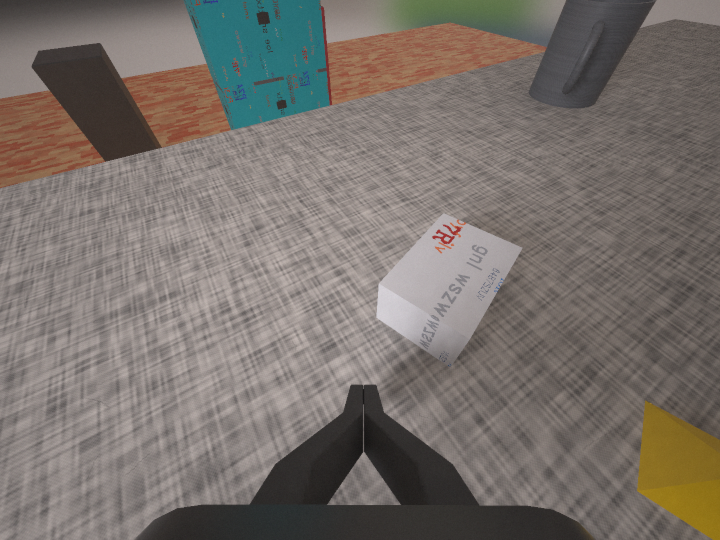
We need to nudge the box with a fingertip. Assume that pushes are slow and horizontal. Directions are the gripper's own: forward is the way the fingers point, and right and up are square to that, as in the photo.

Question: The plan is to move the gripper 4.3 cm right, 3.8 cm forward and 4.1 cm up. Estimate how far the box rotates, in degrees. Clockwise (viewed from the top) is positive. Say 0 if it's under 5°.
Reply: 0

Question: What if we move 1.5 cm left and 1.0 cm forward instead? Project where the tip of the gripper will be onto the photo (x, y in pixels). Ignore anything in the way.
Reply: (333, 391)
